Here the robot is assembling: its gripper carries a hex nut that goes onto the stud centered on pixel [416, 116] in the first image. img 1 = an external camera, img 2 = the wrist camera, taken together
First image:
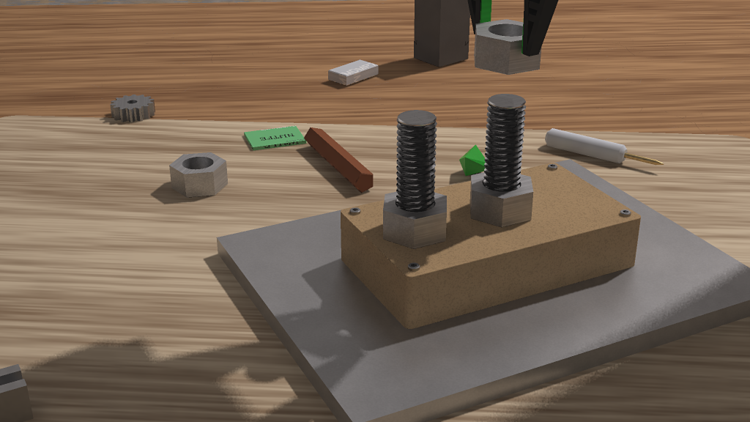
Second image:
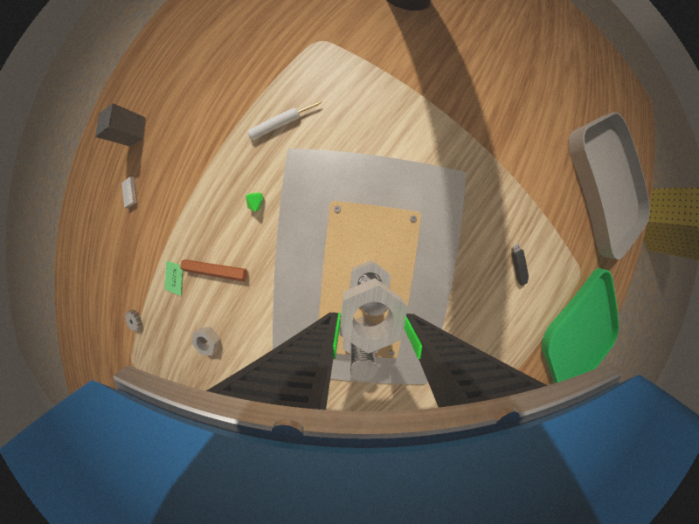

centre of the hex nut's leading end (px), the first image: (506, 62)
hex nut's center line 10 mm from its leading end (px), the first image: (507, 38)
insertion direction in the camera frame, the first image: [0.00, 0.89, 0.45]
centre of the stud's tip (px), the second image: (364, 371)
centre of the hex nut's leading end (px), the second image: (370, 309)
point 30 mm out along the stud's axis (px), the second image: (366, 405)
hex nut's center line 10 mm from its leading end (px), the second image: (372, 318)
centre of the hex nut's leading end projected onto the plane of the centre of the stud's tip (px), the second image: (368, 300)
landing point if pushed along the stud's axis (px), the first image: (504, 96)
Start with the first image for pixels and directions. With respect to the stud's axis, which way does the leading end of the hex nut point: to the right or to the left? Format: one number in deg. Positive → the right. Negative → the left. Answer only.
-1
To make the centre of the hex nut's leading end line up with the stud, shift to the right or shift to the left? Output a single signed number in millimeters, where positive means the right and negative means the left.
-34.5
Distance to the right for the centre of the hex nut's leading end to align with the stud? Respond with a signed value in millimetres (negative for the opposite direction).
-34.5
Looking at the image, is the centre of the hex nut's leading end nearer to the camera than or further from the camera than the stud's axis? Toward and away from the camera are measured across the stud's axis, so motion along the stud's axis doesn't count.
further
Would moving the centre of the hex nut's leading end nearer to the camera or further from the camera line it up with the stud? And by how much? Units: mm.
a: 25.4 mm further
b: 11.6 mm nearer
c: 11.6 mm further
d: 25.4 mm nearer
d
